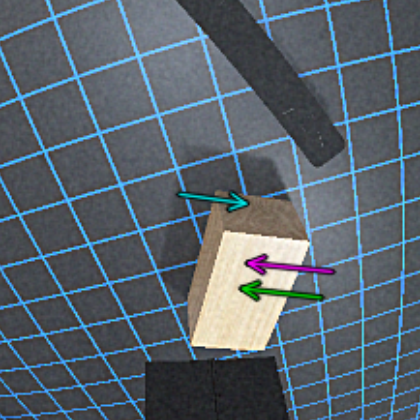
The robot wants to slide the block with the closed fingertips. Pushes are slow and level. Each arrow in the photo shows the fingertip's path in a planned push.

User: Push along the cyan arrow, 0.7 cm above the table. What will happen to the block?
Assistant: It slides, and turns clockwise by about 30° (seen from above).
